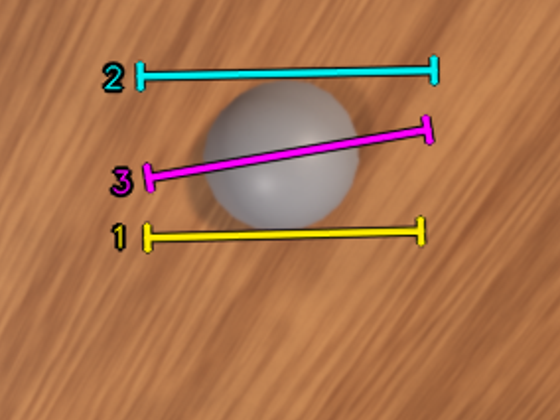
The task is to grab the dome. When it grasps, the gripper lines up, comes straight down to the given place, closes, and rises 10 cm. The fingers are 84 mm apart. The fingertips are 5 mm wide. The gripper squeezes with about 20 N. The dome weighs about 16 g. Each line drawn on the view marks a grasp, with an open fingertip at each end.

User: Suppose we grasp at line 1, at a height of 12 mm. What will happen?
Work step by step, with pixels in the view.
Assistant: Open fingertips: (147, 237) and (420, 231)
Way in: clear.
The fingers overlap it by 2 mm from their tips.
They only catch its edge, so the first finger pushes it aside.
Answer: A finger catches its edge, and pushes it aside.
